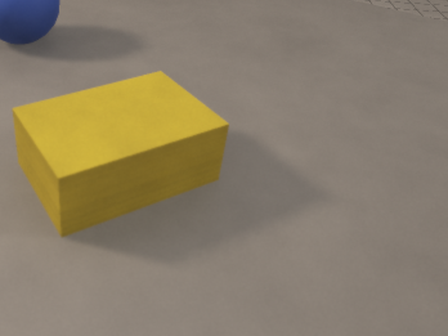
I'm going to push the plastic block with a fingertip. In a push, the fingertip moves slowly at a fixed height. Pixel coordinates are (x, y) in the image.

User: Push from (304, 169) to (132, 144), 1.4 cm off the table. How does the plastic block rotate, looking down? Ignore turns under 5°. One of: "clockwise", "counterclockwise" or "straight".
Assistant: counterclockwise
